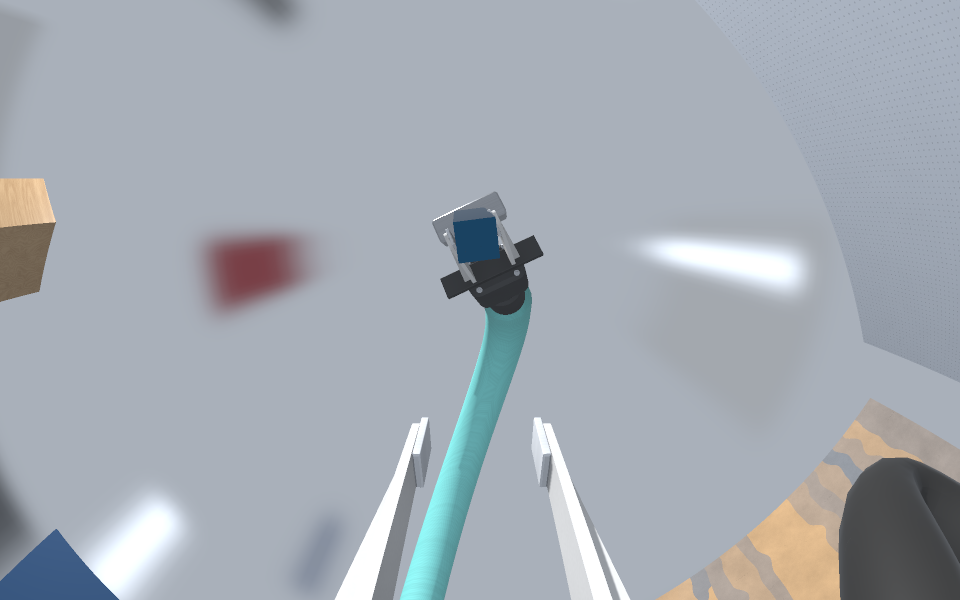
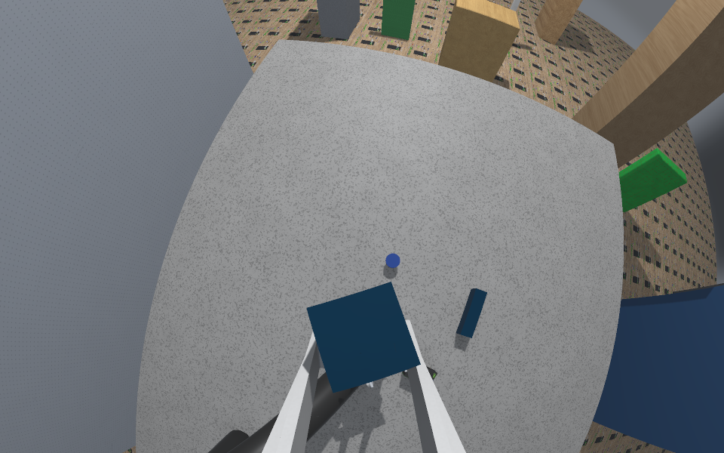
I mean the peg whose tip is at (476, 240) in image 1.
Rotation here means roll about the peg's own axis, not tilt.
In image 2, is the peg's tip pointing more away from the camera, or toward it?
away
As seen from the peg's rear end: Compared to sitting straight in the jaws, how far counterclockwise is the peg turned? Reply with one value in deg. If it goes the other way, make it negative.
18
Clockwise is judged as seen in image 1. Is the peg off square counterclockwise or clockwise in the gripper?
clockwise
